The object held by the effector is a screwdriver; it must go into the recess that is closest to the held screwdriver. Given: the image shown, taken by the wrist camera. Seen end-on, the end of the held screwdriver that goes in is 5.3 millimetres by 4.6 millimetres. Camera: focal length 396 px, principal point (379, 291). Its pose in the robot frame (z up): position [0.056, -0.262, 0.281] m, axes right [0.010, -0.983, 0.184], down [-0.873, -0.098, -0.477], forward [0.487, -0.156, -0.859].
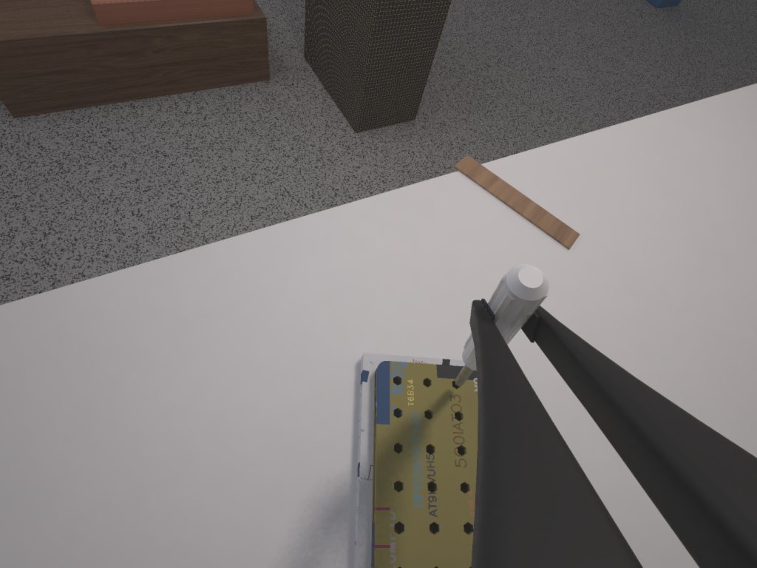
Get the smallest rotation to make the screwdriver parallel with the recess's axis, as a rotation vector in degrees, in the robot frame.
[10, 0, 0]
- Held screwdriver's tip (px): (459, 382)
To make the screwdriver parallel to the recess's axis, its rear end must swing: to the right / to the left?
Right
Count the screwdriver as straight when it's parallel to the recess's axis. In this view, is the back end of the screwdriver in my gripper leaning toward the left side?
Yes
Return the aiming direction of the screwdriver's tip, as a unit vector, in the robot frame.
[0.00, -0.17, -0.99]
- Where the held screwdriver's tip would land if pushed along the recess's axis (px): (453, 386)
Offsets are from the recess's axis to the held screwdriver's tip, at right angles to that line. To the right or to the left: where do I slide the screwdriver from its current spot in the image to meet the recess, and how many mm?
To the right, 1.8 mm
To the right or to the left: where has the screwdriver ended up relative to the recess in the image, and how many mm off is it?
To the left, 1.8 mm
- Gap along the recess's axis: 9.3 mm
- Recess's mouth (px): (456, 384)
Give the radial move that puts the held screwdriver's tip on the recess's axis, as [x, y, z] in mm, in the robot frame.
[1.5, -1.8, 0.0]
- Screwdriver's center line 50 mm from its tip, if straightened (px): (496, 352)
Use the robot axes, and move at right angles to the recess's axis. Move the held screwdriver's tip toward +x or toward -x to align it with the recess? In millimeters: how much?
+x, 1.5 mm
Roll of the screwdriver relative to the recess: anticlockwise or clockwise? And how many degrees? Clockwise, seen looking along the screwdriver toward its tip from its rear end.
Hard to tell from this view: somewhere between 5 degrees clockwise and 24 degrees anticlockwise. A closer look or another angle would help.
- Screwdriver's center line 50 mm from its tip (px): (479, 352)
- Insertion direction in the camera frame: [-0.18, 0.48, 0.86]
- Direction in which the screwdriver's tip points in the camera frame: [-0.02, 0.48, 0.87]
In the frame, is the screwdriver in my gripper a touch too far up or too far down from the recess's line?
down
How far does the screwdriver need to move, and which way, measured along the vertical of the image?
1.5 mm toward the top
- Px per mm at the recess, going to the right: 1.6
